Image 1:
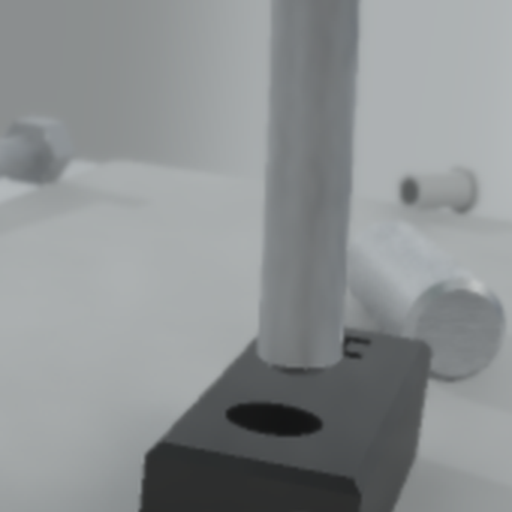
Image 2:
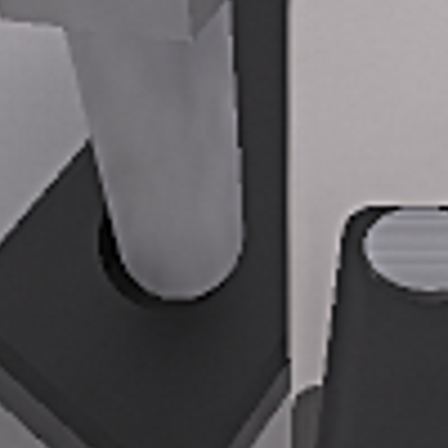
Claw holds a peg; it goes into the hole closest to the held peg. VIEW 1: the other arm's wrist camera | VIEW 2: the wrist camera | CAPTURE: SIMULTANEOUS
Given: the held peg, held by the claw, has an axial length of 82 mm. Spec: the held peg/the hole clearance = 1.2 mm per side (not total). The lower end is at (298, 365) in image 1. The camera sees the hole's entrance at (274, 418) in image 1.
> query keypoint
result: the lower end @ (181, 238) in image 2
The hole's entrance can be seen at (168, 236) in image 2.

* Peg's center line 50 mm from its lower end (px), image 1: (315, 16)
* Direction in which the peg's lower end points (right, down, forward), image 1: [-0.01, 0.96, 0.28]
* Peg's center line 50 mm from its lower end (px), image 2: (146, 10)
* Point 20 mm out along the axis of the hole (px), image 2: (170, 166)
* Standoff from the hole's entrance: 9.3 mm
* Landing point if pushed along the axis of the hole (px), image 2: (180, 268)
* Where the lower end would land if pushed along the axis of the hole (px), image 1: (290, 425)

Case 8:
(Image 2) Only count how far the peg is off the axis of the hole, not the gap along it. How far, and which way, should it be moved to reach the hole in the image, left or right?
1.3 mm left

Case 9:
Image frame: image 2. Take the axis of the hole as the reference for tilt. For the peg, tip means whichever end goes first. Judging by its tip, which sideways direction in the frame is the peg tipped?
Right

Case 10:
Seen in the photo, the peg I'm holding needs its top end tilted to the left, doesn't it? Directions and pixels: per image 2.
No

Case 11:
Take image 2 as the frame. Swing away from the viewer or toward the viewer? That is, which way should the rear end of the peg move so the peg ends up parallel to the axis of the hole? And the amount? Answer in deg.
0°

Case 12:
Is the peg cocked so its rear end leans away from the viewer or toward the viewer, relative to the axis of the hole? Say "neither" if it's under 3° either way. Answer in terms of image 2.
neither

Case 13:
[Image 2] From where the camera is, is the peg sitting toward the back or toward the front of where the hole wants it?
front

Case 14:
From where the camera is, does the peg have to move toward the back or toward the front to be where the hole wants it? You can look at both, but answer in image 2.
back
